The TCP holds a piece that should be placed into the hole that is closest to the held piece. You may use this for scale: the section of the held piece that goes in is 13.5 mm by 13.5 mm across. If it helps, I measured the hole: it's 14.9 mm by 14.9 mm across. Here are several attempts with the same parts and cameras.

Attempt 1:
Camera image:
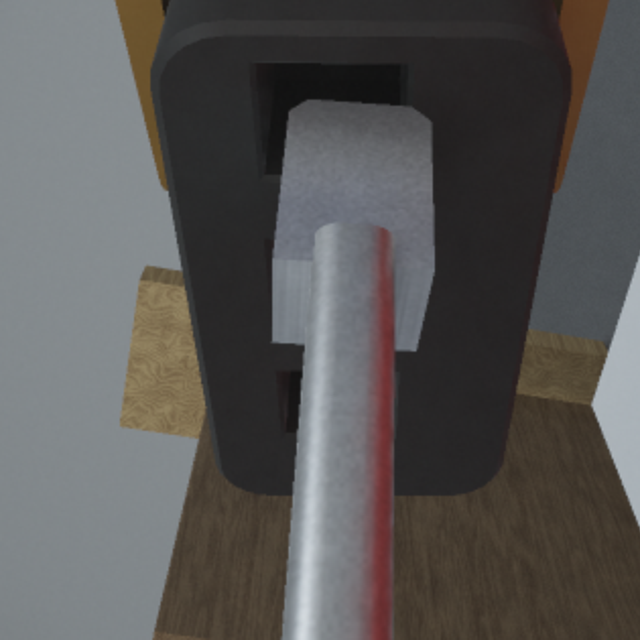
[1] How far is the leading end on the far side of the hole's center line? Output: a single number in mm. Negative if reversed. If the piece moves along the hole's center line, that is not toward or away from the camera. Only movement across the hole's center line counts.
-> 0.8

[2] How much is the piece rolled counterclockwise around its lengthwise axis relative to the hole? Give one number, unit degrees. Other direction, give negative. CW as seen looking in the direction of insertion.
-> -4
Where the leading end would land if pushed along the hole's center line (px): (356, 131)
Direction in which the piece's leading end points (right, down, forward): [0.02, -0.74, 0.68]
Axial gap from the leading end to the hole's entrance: 0.8 mm

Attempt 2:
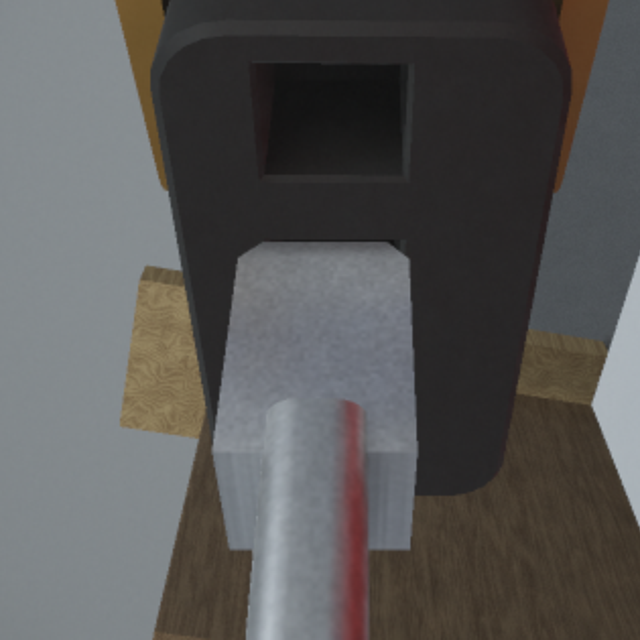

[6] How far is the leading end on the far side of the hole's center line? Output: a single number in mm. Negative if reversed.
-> 0.0

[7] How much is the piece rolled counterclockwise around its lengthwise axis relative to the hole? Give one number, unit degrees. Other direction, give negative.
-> 0
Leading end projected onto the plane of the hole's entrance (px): (332, 125)
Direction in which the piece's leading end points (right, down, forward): [-0.01, -0.65, 0.76]
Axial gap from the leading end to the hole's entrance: 20.7 mm

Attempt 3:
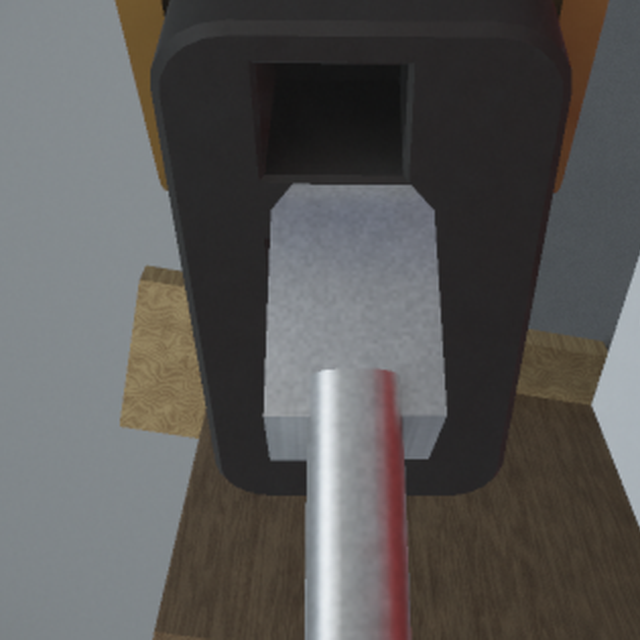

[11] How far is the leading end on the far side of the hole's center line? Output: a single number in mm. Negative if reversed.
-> -1.7

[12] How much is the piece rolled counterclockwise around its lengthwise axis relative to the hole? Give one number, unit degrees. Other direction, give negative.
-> -2
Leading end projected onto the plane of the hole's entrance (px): (351, 113)
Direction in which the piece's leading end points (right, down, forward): [-0.02, -0.85, 0.53]
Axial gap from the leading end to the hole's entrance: 13.8 mm

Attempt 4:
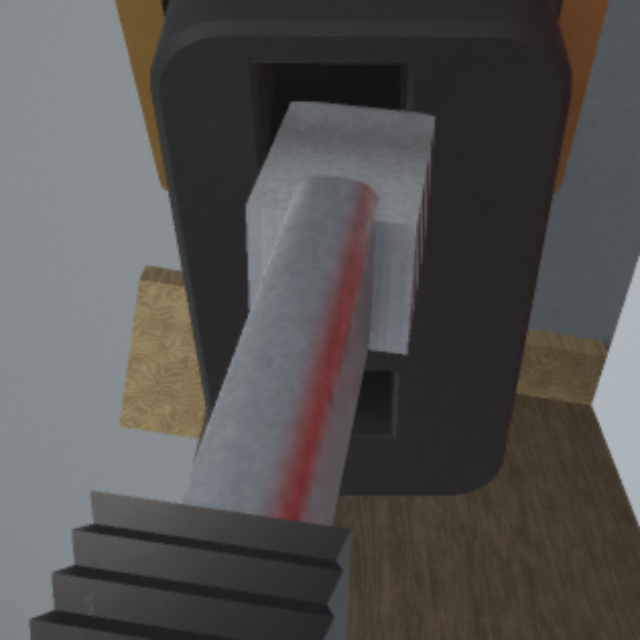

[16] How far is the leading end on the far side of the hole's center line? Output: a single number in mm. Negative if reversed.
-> -0.2

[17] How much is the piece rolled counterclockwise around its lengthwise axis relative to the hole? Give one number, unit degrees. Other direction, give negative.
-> -1
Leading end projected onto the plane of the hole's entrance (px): (365, 124)
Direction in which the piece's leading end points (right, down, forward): [0.14, -0.51, 0.85]
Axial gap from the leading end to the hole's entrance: 4.1 mm

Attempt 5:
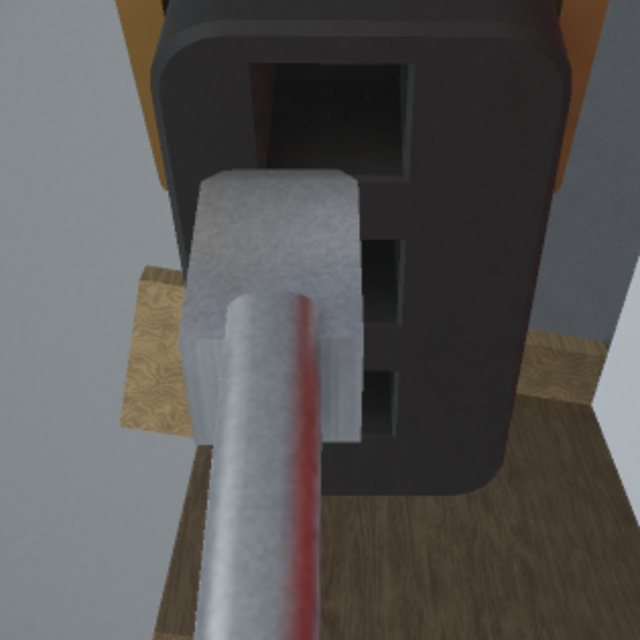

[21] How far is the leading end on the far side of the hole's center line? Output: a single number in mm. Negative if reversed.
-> 0.8

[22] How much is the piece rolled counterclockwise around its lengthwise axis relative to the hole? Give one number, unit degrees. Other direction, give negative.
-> -1
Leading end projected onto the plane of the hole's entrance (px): (291, 128)
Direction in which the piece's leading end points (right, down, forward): [-0.04, -0.64, 0.77]
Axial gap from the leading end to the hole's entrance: 11.7 mm

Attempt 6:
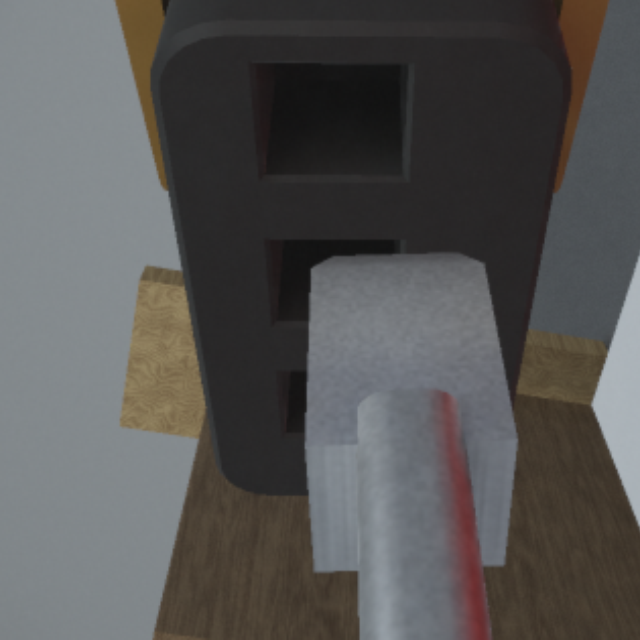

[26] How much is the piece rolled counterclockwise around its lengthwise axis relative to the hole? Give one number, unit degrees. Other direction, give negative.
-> 1
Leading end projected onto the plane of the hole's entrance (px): (390, 125)
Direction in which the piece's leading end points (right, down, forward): [-0.03, -0.55, 0.84]
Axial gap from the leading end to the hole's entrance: 22.7 mm

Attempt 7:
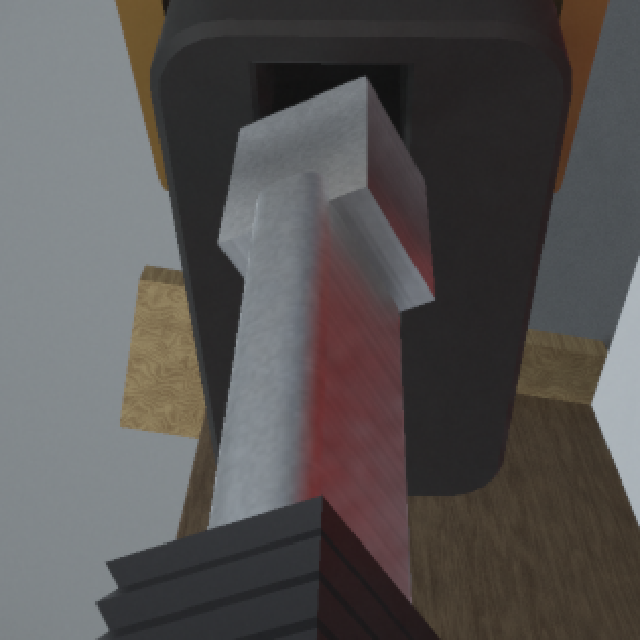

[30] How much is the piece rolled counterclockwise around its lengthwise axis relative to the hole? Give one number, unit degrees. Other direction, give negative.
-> 26
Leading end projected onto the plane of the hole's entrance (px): (335, 125)
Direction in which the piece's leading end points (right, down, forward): [-0.01, -0.55, 0.83]
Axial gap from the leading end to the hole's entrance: 1.6 mm

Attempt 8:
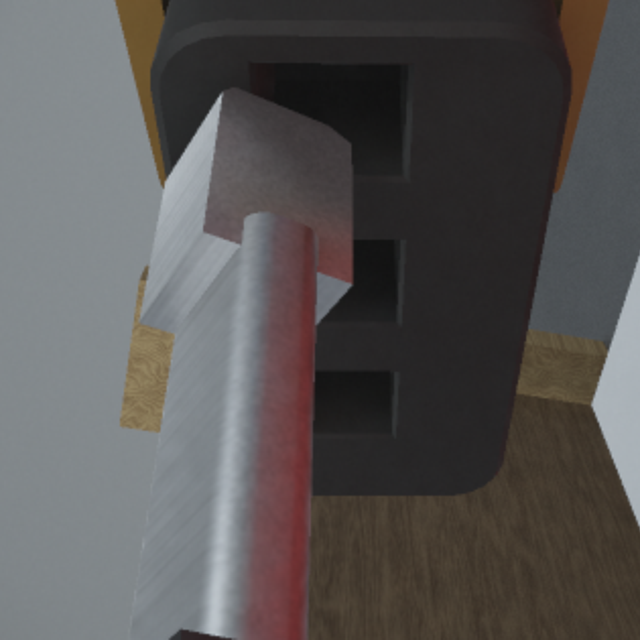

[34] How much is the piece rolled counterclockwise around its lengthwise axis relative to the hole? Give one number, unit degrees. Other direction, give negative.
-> -30
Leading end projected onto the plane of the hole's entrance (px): (261, 122)
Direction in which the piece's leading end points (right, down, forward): [-0.02, -0.68, 0.74]
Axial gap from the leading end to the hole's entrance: 2.7 mm
